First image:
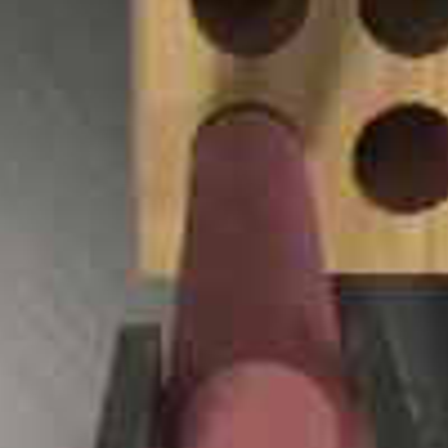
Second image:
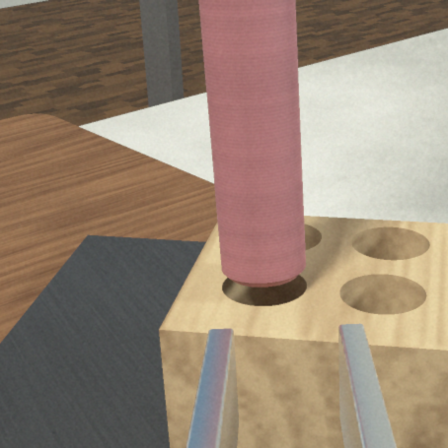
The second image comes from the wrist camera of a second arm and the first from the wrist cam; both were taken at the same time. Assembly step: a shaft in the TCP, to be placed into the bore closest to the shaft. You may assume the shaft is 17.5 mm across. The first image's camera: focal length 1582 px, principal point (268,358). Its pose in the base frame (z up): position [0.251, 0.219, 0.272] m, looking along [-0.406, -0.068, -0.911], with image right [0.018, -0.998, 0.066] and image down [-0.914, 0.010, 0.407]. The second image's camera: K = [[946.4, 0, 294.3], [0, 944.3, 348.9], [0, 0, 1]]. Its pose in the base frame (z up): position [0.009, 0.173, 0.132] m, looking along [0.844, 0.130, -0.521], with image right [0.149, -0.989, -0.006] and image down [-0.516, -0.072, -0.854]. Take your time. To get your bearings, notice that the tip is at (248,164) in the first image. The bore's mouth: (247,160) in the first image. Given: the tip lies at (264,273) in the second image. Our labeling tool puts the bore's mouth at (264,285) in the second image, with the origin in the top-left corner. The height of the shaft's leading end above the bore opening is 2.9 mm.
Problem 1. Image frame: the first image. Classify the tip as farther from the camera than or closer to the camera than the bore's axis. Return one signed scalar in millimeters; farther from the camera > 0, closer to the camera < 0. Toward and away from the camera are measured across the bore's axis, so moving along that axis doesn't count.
0

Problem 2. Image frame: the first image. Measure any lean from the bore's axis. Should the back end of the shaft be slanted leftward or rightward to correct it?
It should be slanted rightward.

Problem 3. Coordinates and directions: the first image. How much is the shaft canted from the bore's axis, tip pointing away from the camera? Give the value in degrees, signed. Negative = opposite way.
4
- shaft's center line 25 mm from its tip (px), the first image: (250,208)
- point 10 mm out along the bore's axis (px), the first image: (251,180)
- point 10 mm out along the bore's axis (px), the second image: (263,242)
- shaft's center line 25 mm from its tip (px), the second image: (256,155)
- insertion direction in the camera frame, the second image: [0.01, 0.85, 0.52]
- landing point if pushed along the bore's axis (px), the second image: (264,285)
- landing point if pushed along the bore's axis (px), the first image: (247,159)
